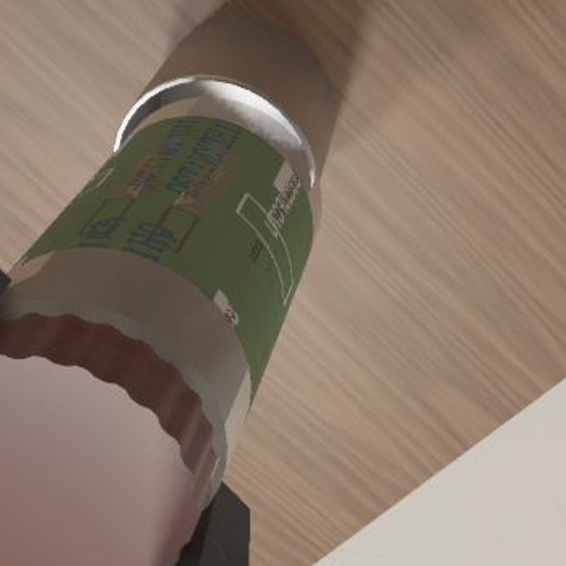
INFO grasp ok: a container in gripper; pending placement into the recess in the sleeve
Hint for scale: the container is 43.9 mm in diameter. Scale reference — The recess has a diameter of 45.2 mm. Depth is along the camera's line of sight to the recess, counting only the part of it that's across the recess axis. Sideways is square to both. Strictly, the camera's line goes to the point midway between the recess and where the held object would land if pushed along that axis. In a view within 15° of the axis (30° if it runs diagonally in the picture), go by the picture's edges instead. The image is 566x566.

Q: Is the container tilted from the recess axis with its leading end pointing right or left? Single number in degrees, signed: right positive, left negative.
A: 3
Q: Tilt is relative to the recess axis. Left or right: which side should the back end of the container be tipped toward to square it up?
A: Right
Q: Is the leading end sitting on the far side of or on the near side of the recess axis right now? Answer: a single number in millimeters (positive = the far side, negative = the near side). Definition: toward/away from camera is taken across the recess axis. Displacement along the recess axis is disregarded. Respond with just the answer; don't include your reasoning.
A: -7.7
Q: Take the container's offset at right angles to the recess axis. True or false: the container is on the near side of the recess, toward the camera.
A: True
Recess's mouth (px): [214, 175]
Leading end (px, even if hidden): [222, 194]
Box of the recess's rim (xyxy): [117, 81, 310, 262]
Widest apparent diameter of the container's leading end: 191 px
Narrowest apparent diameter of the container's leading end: 165 px
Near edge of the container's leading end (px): [259, 116]
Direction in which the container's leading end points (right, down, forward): [0.03, -0.52, 0.86]
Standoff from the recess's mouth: 24.3 mm
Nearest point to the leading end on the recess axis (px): [195, 216]
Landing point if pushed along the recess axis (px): [240, 154]
